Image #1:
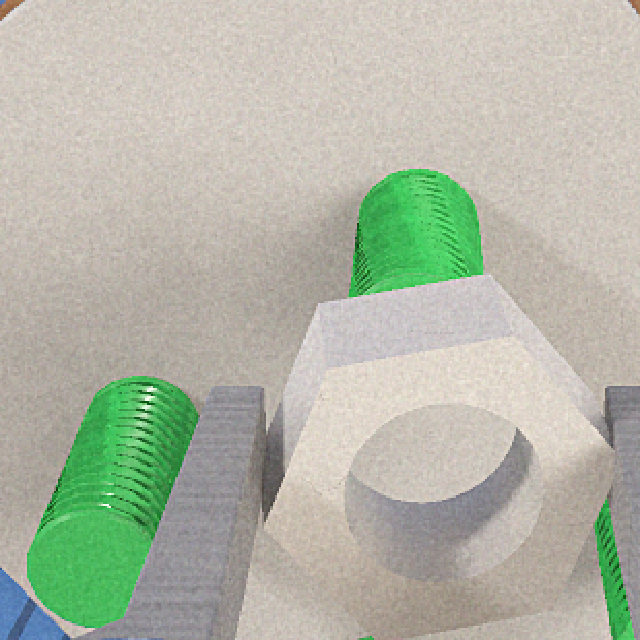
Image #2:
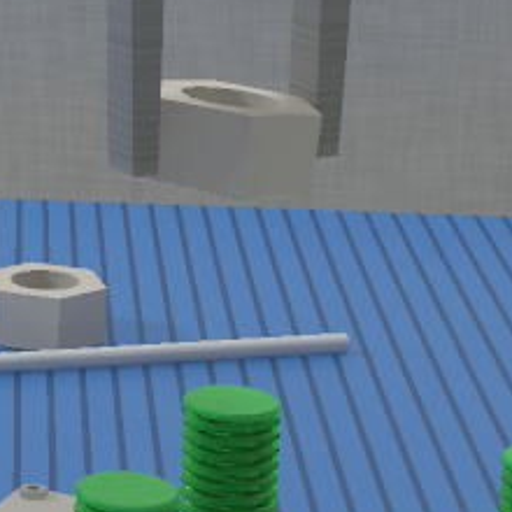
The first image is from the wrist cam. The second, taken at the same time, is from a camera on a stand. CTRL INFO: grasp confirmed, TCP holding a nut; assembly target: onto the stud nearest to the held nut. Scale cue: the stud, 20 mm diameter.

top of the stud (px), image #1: (415, 341)
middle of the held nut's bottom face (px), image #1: (425, 420)
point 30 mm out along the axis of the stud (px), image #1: (413, 440)
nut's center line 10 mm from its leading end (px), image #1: (436, 462)
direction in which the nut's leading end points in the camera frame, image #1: [-0.11, -0.37, 0.92]
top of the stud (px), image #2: (231, 399)
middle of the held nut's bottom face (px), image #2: (220, 178)
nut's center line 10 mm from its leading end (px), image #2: (227, 130)
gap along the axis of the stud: 4.4 cm
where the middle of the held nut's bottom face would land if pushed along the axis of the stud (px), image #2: (212, 384)
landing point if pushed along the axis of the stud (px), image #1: (427, 275)

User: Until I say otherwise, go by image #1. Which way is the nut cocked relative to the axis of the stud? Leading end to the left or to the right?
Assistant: left

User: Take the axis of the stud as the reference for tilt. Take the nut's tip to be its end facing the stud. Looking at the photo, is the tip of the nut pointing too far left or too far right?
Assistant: It's pointing too far left.

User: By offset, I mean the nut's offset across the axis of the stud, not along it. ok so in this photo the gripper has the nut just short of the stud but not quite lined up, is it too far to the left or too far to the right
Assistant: too far to the right

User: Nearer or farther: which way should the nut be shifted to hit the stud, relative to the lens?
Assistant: Farther

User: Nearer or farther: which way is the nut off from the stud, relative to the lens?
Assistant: Nearer

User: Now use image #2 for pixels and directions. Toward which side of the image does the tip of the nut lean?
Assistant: Left

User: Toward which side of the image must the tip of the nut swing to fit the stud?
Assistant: Right
